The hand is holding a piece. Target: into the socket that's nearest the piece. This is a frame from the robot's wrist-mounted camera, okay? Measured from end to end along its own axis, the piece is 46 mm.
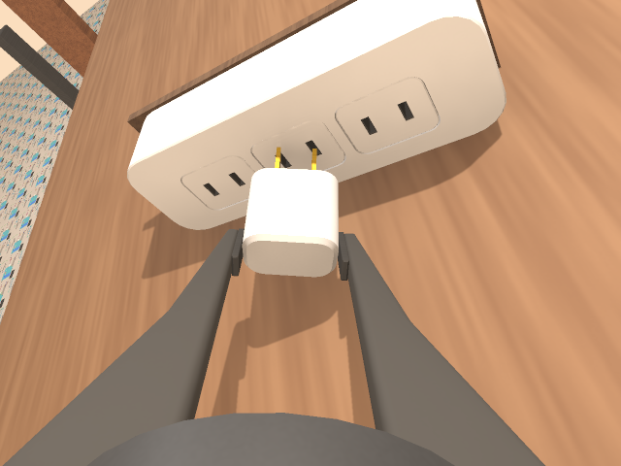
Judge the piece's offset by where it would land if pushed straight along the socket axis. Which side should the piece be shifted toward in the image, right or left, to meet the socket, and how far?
Right, 0.6 mm
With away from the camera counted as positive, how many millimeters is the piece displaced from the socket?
-0.8 mm
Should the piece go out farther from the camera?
Yes
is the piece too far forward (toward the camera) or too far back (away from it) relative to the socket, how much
too far forward, 0.8 mm
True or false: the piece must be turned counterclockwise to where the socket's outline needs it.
True
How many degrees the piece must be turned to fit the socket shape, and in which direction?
32° counterclockwise
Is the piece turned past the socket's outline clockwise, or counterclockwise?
clockwise
